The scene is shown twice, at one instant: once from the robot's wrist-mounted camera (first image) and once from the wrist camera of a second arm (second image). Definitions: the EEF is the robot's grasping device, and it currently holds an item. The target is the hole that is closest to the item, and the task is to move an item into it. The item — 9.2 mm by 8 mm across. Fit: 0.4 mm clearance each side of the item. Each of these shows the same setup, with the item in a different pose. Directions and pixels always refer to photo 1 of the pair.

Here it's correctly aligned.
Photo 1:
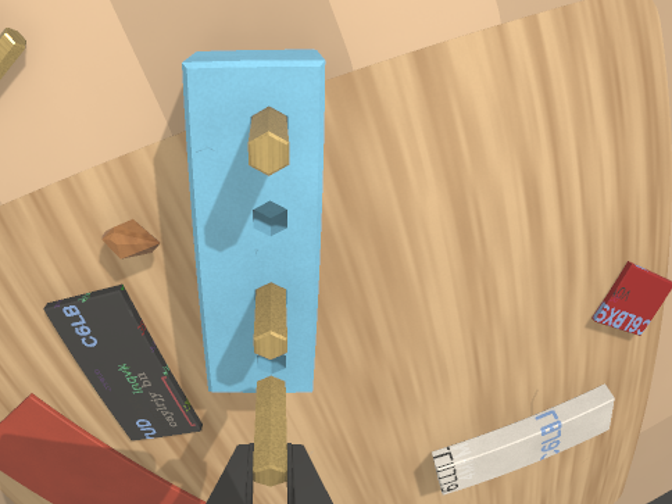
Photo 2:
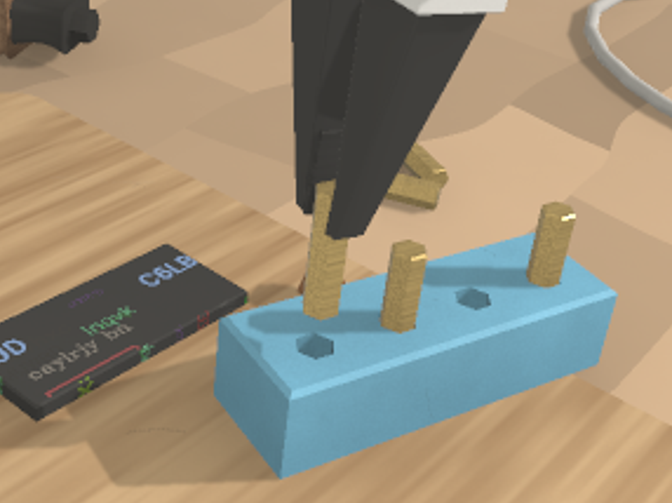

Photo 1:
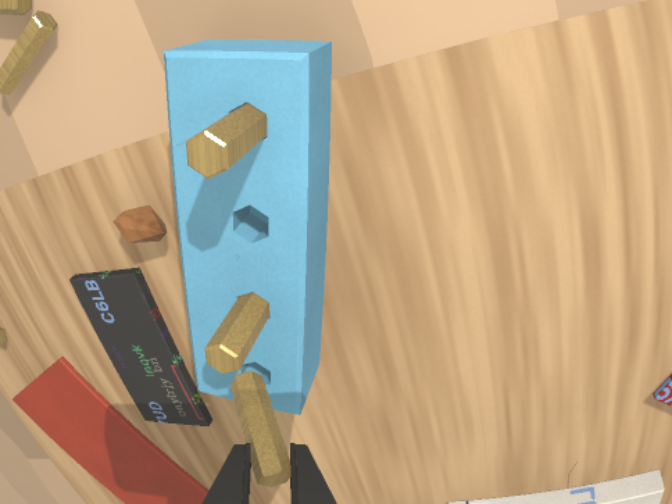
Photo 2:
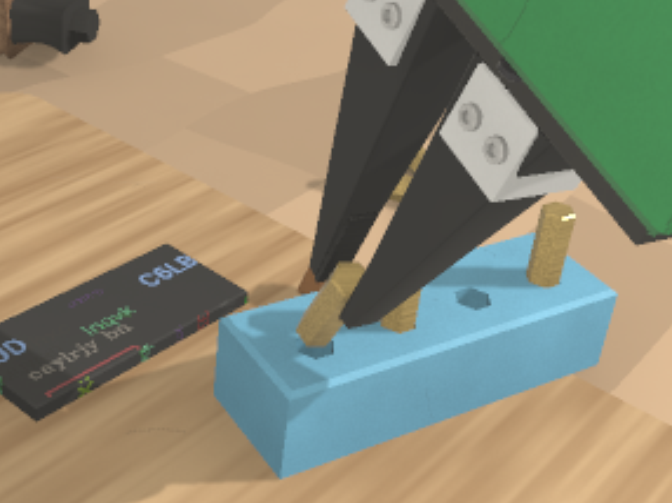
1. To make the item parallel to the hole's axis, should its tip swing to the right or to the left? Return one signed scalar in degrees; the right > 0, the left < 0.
33
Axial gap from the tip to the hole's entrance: 3.1 mm

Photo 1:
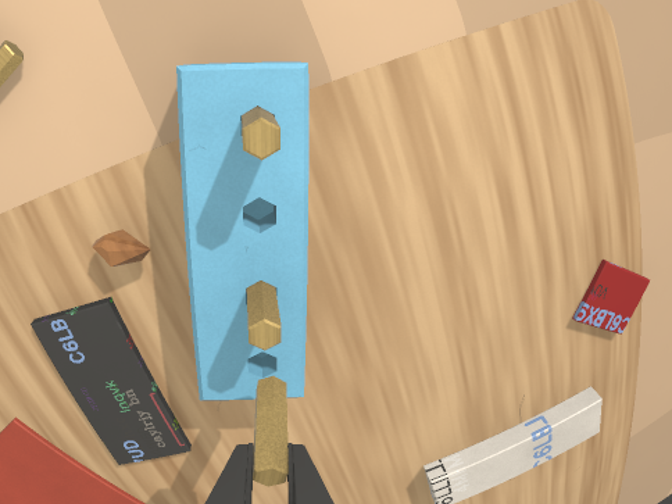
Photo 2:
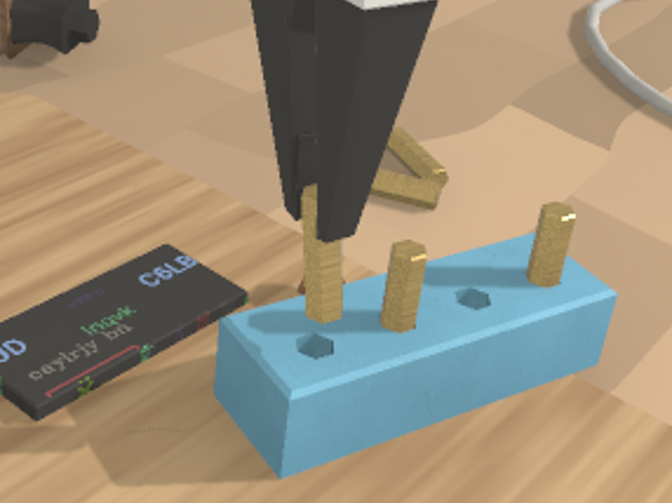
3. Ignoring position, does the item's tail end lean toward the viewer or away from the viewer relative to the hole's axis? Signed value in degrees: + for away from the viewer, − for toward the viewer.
6
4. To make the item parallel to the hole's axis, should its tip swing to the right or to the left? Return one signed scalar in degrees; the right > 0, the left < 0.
-4
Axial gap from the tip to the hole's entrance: 10.6 mm

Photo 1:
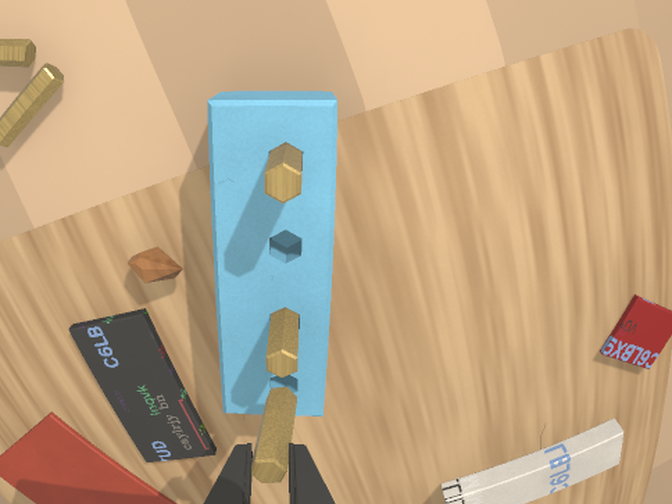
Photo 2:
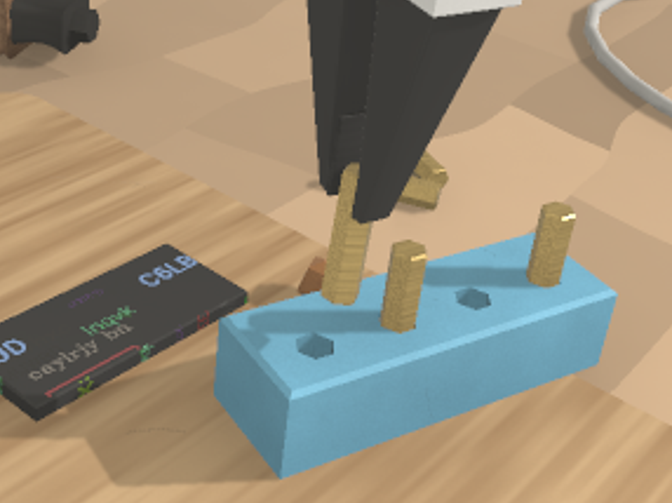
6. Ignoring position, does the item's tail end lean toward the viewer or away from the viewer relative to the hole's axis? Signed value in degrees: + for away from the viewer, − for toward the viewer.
-5
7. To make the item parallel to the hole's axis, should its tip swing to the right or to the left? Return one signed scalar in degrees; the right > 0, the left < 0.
-4
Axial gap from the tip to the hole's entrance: 12.3 mm
